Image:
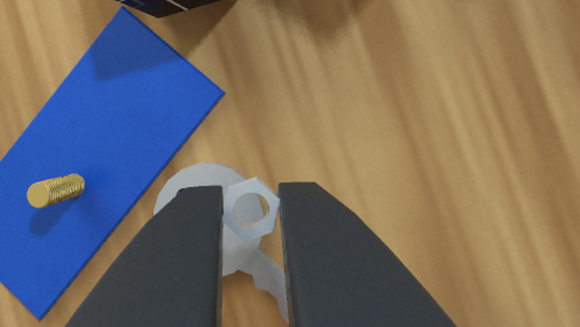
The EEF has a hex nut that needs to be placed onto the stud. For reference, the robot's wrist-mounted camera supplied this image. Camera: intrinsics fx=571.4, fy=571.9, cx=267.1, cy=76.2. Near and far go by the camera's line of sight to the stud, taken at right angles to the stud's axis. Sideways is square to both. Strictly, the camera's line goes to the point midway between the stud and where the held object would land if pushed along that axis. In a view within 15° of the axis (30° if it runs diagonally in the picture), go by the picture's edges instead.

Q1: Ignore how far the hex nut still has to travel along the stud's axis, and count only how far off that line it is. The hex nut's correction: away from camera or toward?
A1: Away from the camera.
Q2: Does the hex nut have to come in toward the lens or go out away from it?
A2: out
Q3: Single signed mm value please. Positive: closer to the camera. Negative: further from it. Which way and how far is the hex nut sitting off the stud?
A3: 49.1
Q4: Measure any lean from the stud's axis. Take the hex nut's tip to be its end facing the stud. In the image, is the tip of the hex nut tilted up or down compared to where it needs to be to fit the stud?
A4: up
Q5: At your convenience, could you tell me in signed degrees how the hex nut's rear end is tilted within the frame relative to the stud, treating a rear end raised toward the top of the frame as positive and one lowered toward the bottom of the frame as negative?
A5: -5°
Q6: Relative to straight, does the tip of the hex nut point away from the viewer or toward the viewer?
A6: away
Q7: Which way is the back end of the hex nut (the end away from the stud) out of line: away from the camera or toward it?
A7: Toward it
